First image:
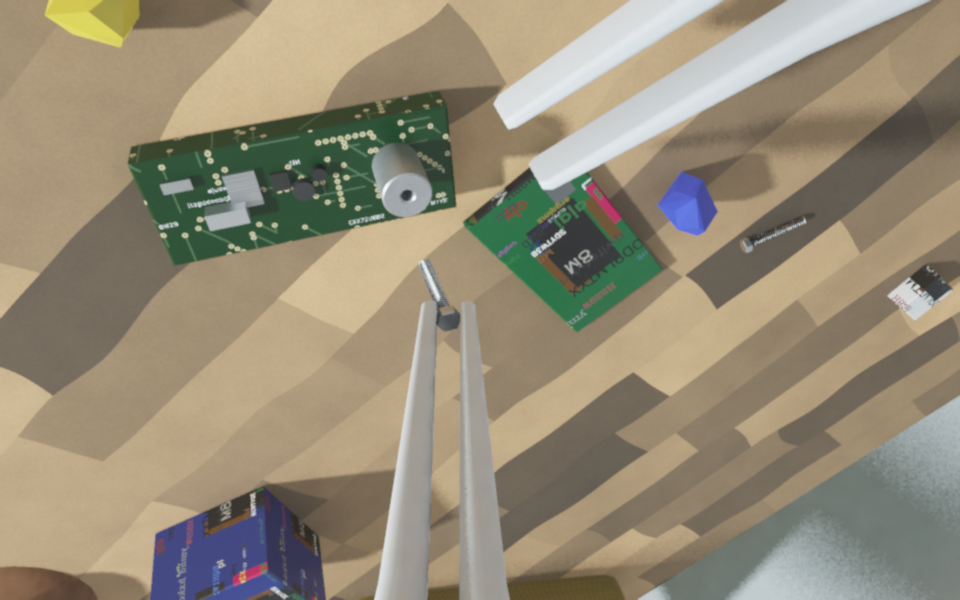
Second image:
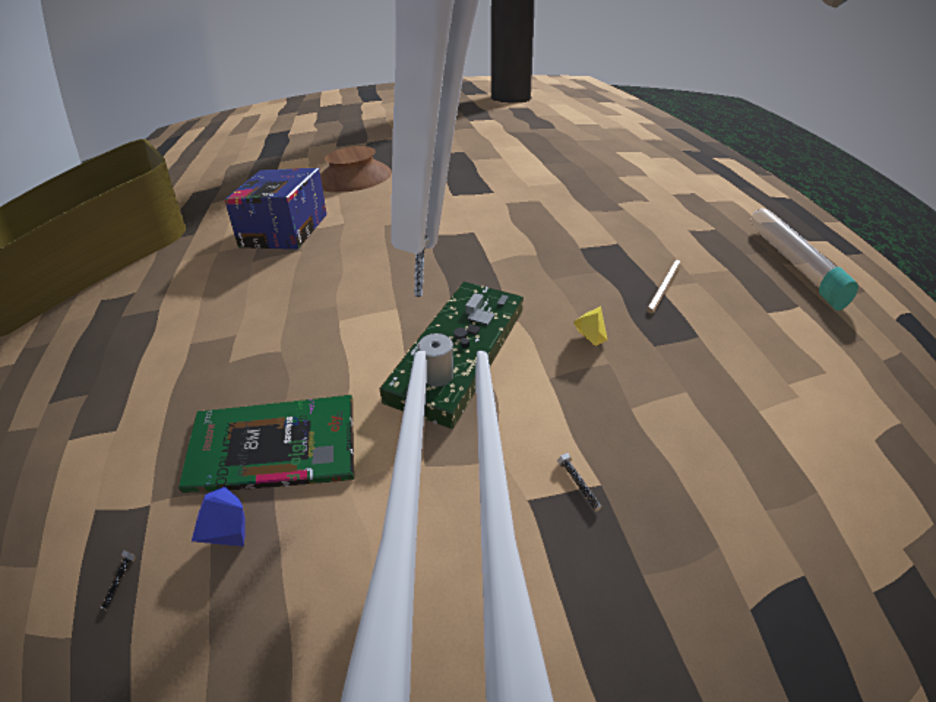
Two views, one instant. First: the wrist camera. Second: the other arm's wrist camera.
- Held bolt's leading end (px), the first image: (424, 264)

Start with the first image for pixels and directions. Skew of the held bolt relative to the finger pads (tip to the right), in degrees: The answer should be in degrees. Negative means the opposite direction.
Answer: -15
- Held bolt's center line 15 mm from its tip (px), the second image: (419, 259)
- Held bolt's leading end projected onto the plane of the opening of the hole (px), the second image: (422, 338)
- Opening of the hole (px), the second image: (435, 344)
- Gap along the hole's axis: 20.0 mm

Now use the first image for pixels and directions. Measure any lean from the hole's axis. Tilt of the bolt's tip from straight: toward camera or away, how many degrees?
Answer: Away, 7°

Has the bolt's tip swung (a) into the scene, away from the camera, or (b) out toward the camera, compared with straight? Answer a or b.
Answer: a

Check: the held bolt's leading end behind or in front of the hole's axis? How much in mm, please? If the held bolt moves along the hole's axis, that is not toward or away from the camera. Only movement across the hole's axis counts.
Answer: Behind, 5.6 mm

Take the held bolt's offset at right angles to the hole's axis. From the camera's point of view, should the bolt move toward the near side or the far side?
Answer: Toward the near side.
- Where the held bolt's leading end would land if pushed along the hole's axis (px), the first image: (407, 216)
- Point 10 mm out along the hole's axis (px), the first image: (416, 218)
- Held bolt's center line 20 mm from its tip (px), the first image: (445, 312)
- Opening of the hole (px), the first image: (407, 196)
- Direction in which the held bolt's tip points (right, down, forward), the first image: [-0.27, -0.54, 0.80]
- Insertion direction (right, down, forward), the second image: [0.01, 0.74, 0.68]
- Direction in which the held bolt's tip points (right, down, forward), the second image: [-0.09, 0.69, 0.72]
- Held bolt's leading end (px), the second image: (418, 294)
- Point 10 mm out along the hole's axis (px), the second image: (433, 322)

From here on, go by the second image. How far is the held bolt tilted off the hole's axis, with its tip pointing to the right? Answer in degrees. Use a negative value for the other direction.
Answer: -5

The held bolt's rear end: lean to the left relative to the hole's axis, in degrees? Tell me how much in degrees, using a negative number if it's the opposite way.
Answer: -5
